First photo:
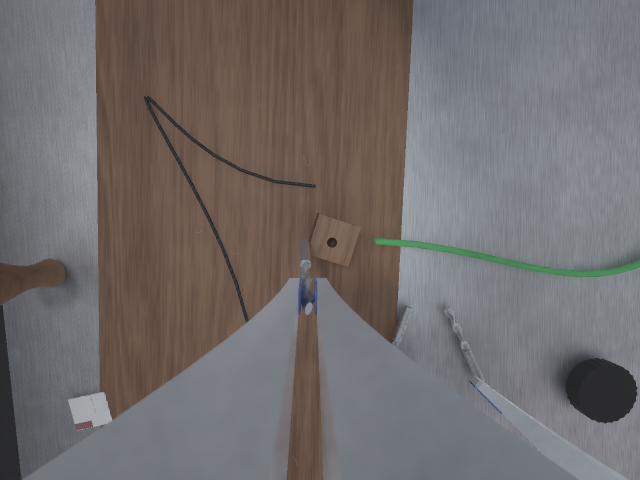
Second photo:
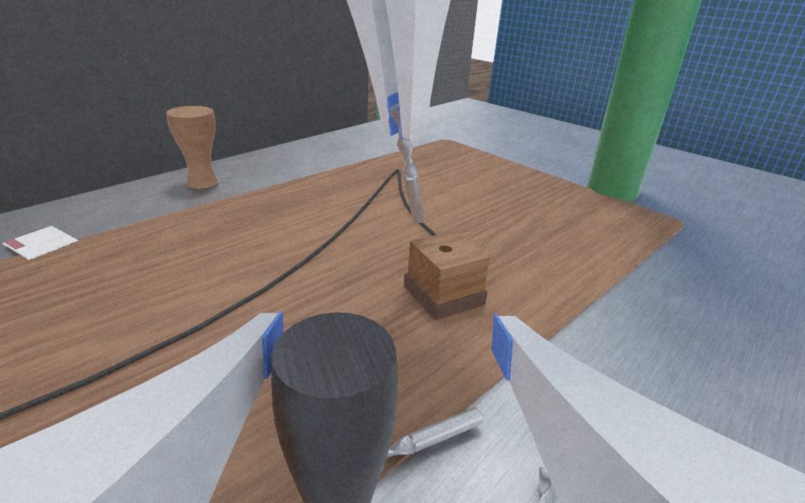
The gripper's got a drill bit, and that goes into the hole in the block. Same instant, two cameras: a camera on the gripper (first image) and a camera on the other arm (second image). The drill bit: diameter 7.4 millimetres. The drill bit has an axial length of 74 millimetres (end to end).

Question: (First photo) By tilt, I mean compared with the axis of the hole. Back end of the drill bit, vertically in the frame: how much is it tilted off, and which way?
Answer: 21°, down

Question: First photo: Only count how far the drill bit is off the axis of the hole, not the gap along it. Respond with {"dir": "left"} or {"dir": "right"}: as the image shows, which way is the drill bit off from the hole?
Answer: {"dir": "left"}

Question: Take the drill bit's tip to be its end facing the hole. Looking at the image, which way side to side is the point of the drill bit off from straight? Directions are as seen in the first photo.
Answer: Left
